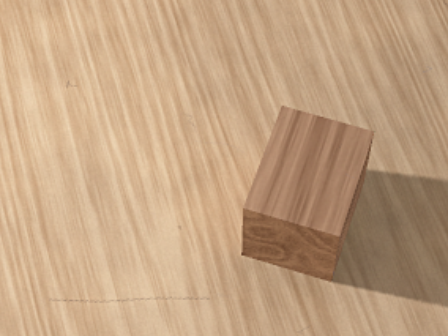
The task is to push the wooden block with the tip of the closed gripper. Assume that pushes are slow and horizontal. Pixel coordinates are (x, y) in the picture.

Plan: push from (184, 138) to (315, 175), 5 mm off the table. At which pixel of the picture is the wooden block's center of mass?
(306, 194)

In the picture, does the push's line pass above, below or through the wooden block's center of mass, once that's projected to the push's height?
Above it

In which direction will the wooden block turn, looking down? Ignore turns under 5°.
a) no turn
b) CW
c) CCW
b
